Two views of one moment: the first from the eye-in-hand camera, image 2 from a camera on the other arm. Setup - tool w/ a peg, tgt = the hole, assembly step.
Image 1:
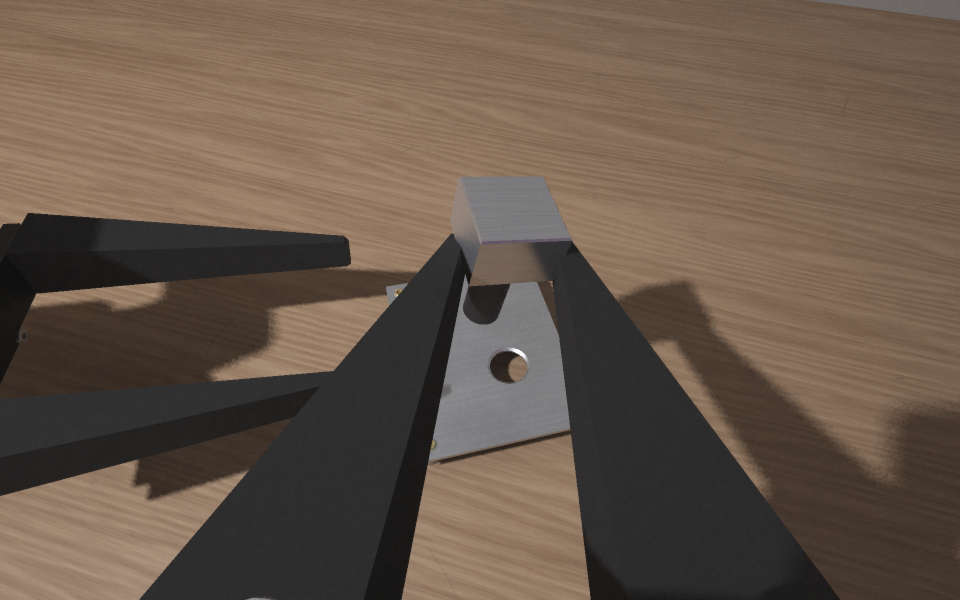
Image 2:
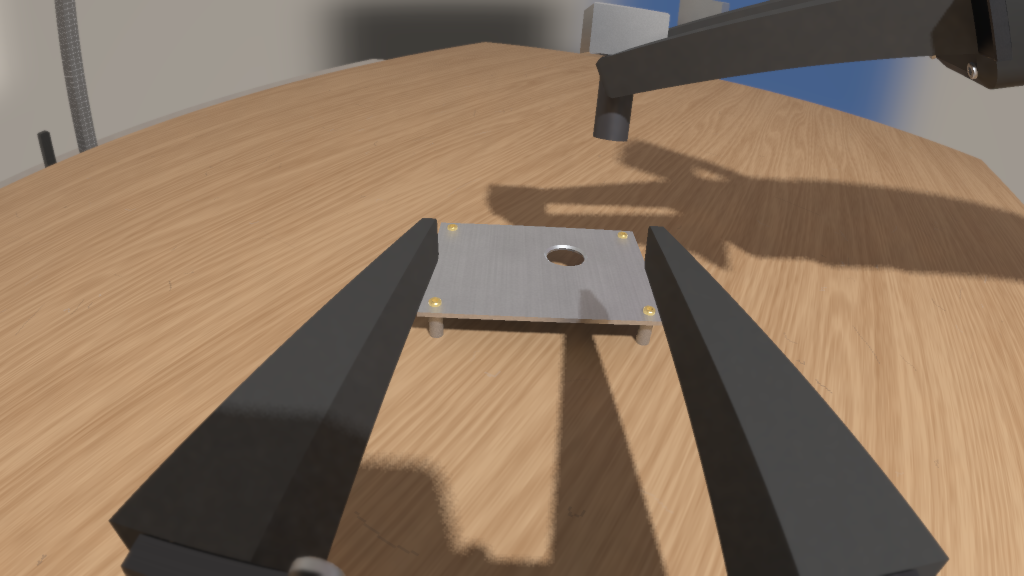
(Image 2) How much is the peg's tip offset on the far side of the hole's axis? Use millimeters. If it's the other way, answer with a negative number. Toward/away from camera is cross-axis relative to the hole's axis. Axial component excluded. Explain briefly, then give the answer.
Image 2: tip at (610, 138), hole at (565, 255)
Image 1: tip at (481, 309), hole at (508, 365)
Let g be the gap along the axis, d the offset away from image 2's camera, and s the offset to the right in image 2
s ≈ 11.3 mm
In image 2 it looks 40.2 mm out along the axis: 0.88 g + 0.48 d - 0.01 s = 40.2
In image 1 it looks -10.6 mm across the axis (right is positive): 0.97 d + 0.22 s = -10.6
Solving: g = 53.2 mm, d = -13.5 mm
Answer: -13.5
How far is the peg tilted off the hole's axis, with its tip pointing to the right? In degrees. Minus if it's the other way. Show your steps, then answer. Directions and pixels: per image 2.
Tip at (610, 138)
30 mm back along its center line: (620, 49)
If it were straight, that would be at (619, 49)
The difference has a component of 1.7 px to the right
At about 3.13 px/mm, that's 1.7 / 3.13 = 0.5 mm
Its back end leans asin(0.5 / 30) = 1° that way, so its tip points to the left
Answer: -1
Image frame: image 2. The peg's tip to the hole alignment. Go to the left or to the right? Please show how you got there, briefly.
Tip at (610, 138), hole at (565, 255)
Gap along the axis ≈ 53.3 mm
Pushed straight in, it lands at (592, 275)
Its miss has a component of 29.2 px to the right
Scale that way ≈ 2.59 px/mm
Offset = 29.2 / 2.59 = 11.3 mm
Answer: Left
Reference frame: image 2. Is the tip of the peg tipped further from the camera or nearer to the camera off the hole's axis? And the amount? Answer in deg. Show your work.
If it were straight, the peg would be seen about 74° from end-on
It's seen about 84° from end-on
Its back end leans 84 - 74 = 10° further from the camera, so its tip points nearer to the camera
Answer: 10 degrees nearer
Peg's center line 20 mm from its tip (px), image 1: (494, 267)
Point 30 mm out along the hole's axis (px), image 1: (513, 321)
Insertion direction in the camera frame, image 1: [-0.02, 0.62, 0.78]
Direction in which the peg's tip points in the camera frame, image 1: [-0.19, 0.61, 0.77]
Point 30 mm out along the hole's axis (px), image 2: (572, 184)
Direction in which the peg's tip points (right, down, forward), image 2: [-0.09, 0.92, 0.39]
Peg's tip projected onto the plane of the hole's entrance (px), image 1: (477, 392)
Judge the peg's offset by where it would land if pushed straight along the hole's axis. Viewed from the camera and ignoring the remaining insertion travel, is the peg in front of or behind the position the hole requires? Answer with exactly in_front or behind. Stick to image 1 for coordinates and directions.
in_front
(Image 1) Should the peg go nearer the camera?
No
